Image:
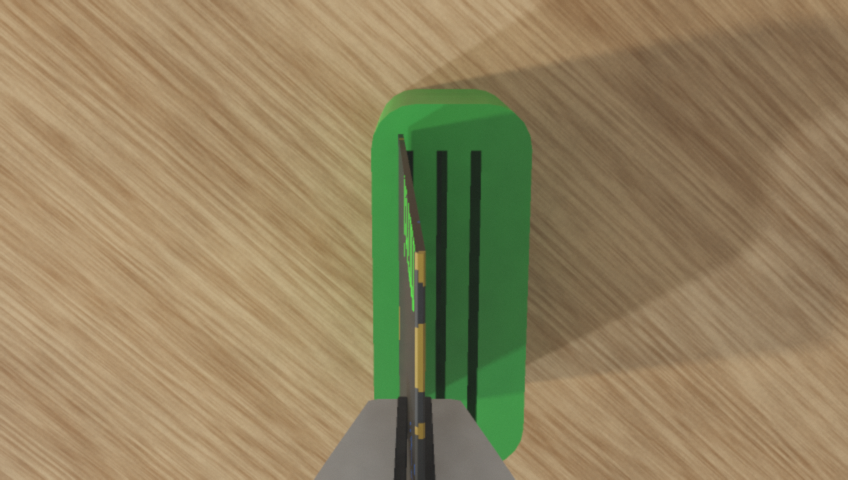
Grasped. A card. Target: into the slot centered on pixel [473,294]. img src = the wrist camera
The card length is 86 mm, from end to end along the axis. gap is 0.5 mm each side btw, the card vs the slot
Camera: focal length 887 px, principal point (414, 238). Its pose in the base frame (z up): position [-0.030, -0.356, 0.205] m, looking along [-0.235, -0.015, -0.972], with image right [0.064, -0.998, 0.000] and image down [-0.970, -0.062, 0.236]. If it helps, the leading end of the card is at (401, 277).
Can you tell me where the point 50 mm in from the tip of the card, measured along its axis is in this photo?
(408, 381)
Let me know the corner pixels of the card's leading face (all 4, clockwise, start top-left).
(398, 141), (403, 141), (403, 404), (399, 404)
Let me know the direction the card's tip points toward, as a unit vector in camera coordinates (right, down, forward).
[-0.04, -0.23, 0.97]
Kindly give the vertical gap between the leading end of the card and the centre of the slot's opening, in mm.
1.1 mm
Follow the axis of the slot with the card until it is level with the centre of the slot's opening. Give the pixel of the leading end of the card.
(401, 275)
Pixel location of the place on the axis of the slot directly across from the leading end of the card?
(474, 296)
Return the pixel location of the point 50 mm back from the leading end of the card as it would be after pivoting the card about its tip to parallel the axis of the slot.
(395, 382)
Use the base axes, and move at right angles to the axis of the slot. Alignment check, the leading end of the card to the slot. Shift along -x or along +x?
-x
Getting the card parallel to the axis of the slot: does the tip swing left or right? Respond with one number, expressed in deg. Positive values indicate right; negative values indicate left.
2
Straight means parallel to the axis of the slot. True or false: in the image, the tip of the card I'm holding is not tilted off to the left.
False
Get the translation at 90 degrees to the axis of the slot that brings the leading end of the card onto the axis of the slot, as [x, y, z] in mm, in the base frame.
[-2.9, -14.0, 0.0]
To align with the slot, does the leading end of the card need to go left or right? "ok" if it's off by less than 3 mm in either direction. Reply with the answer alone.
right
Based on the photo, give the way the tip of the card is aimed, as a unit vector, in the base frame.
[0.00, 0.03, -1.00]
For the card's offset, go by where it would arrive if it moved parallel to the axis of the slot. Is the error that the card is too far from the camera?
No
